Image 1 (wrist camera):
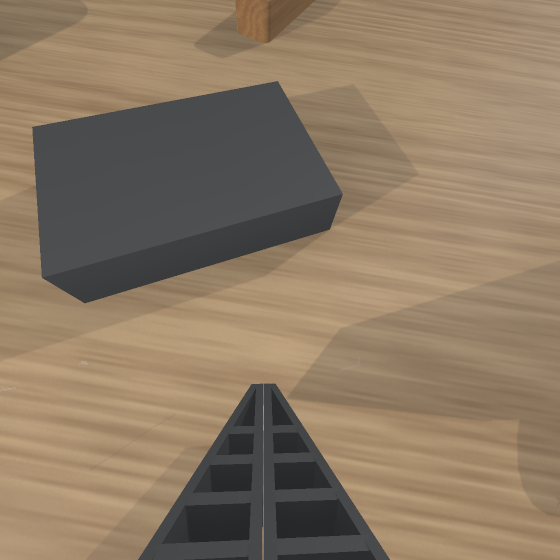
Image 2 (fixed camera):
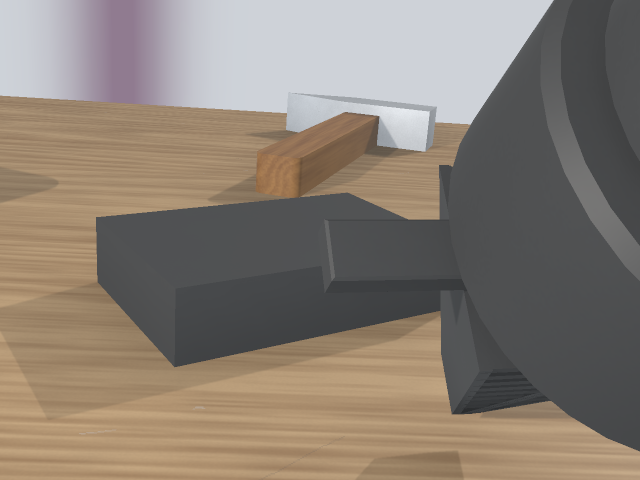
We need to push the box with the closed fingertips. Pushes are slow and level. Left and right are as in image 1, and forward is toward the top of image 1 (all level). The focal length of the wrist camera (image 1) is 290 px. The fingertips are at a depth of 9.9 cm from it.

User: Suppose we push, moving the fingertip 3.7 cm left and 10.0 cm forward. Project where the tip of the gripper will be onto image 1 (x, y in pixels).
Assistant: (189, 174)

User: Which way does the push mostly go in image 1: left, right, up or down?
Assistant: up

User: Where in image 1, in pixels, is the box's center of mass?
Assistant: (190, 181)

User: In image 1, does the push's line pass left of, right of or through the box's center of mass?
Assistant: Through it

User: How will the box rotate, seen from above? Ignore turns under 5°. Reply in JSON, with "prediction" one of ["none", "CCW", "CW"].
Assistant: {"prediction": "none"}
